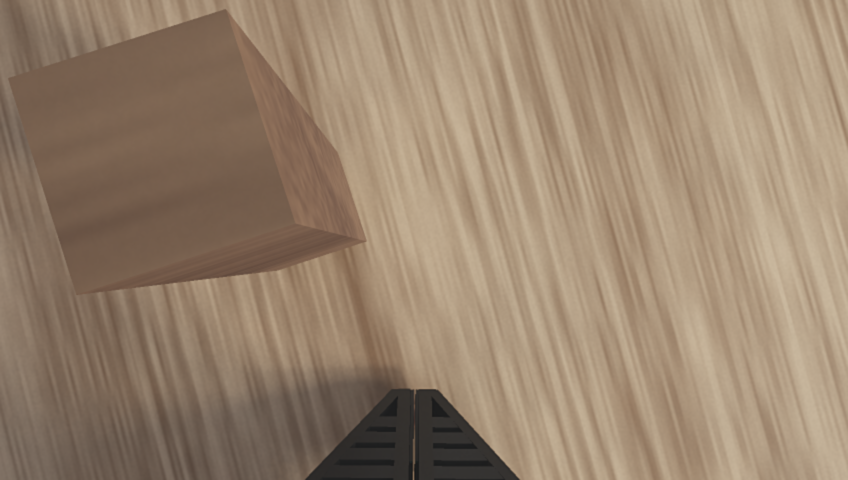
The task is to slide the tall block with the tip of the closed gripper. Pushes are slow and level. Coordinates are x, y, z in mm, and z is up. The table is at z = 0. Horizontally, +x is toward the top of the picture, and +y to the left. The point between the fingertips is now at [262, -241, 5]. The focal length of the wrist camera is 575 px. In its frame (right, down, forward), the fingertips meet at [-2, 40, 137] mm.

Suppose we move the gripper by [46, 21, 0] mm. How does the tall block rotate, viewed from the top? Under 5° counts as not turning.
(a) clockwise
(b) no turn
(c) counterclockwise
c

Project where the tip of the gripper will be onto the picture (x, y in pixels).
[326, 216]

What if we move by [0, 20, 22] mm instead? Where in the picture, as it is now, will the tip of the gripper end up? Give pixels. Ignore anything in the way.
[312, 437]
